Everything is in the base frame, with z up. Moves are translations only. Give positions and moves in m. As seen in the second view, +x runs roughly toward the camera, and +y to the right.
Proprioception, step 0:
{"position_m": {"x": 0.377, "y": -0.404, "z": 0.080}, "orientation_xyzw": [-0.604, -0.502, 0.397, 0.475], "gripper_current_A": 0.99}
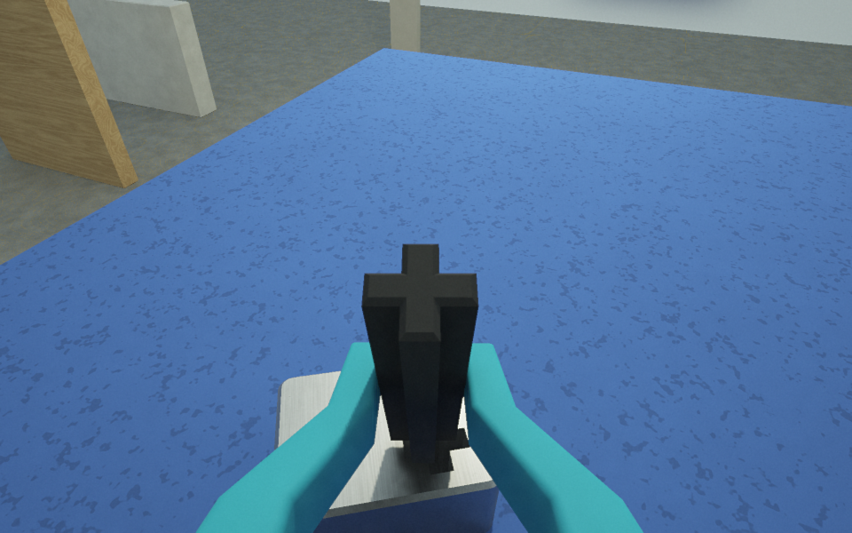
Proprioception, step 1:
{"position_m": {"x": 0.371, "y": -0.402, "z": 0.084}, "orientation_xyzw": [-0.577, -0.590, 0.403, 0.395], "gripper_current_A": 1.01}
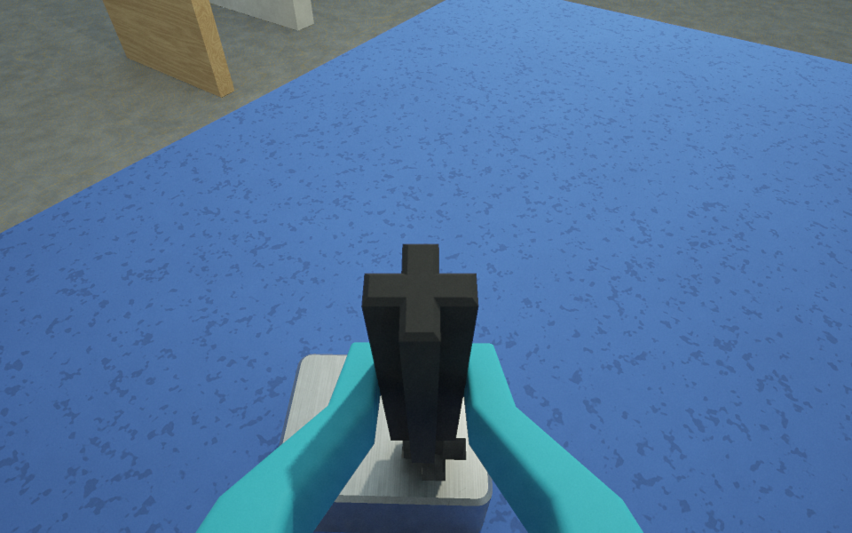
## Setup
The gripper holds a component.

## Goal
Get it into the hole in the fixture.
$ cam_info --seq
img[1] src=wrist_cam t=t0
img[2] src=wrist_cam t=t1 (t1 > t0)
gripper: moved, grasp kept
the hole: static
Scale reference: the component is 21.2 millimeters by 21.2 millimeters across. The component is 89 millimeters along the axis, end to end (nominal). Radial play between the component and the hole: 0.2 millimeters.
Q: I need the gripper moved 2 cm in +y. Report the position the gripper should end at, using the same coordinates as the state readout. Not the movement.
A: {"x": 0.371, "y": -0.382, "z": 0.084}
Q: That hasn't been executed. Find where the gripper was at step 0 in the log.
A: {"x": 0.377, "y": -0.404, "z": 0.080}
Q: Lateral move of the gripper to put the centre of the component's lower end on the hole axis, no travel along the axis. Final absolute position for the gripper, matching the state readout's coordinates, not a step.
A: {"x": 0.373, "y": -0.398, "z": 0.084}
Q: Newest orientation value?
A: [-0.577, -0.590, 0.403, 0.395]
